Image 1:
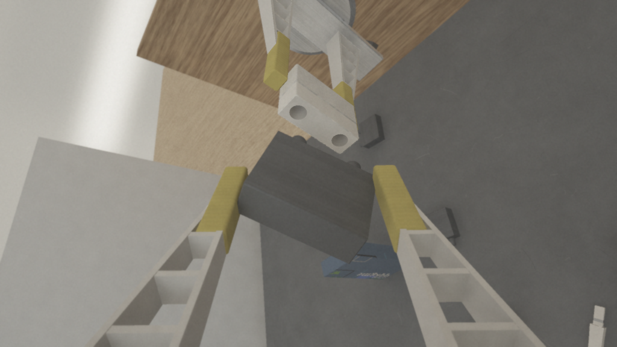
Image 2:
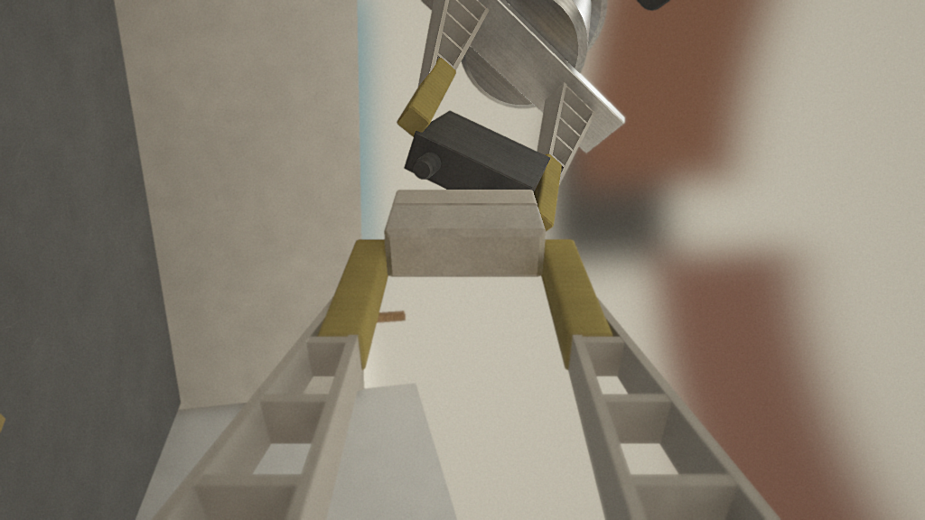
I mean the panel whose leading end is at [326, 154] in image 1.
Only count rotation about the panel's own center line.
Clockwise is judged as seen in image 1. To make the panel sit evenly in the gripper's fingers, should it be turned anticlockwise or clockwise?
Anticlockwise
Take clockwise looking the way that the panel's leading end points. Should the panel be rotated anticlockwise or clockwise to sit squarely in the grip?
Anticlockwise
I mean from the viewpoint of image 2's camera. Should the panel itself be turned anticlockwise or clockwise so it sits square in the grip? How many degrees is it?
21° clockwise
